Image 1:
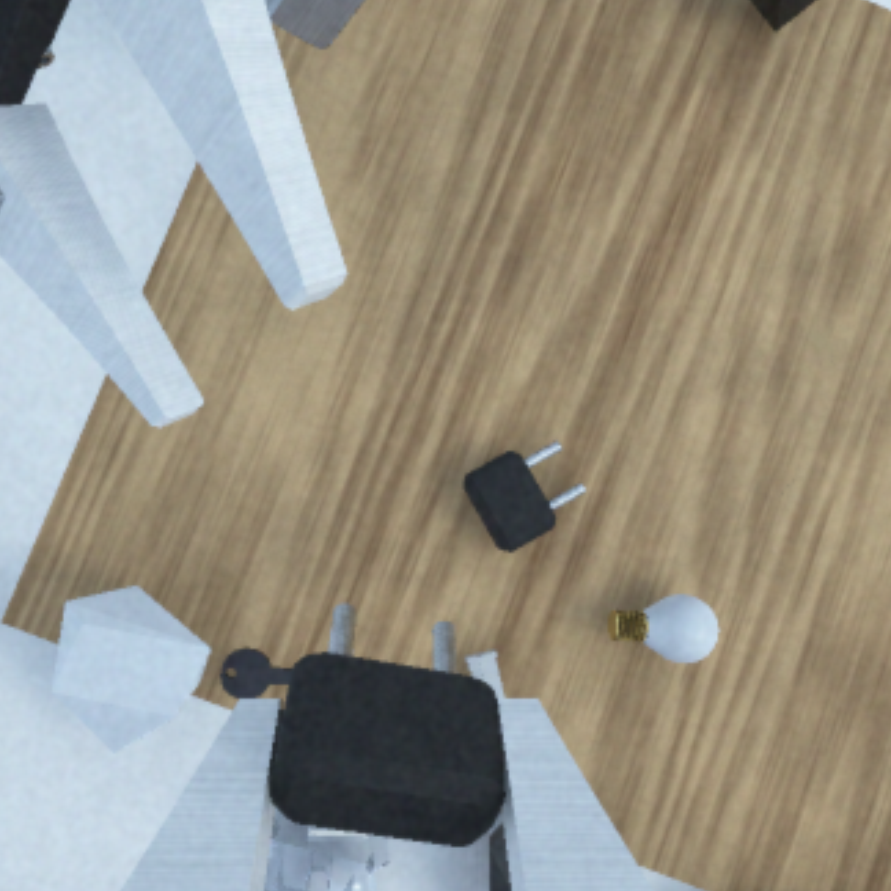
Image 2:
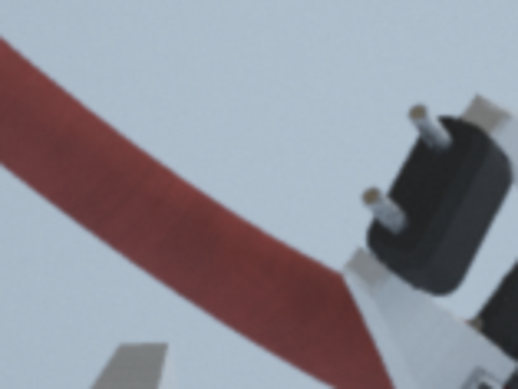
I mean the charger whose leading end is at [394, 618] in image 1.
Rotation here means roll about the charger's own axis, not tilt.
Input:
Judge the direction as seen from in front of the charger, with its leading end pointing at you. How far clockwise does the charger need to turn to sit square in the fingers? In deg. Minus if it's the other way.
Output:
12
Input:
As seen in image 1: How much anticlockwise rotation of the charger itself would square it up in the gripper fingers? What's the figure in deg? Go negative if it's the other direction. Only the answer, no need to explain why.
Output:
12
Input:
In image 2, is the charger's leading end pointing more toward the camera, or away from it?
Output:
Toward
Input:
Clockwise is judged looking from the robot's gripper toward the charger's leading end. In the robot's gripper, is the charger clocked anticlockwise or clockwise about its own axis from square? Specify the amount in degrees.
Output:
12° clockwise
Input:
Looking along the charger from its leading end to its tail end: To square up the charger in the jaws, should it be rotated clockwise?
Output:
Yes
